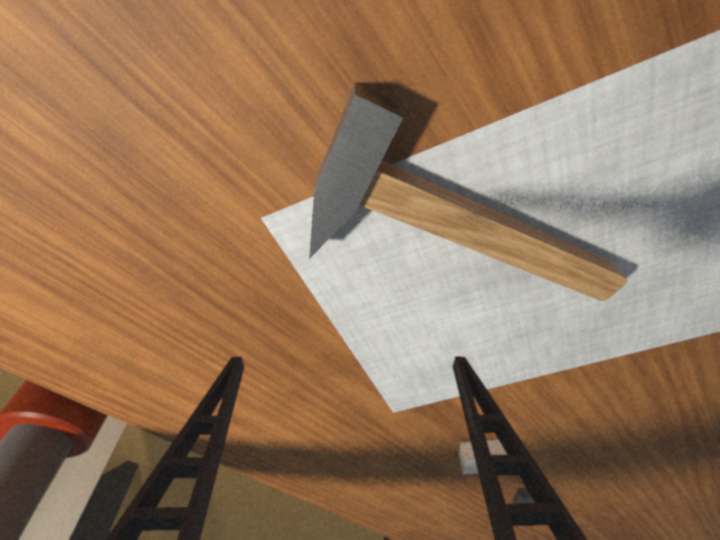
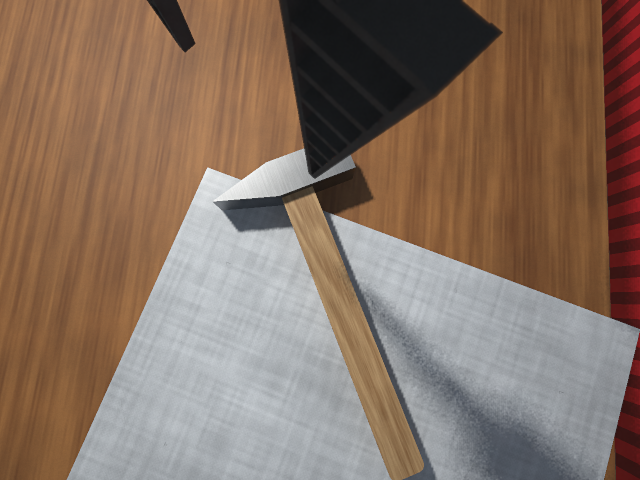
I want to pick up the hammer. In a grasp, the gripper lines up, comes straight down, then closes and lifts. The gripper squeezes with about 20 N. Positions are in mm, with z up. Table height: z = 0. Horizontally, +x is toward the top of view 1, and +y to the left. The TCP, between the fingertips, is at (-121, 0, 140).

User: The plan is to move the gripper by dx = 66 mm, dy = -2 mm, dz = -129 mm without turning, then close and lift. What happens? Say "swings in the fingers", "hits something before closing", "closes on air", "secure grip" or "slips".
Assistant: closes on air
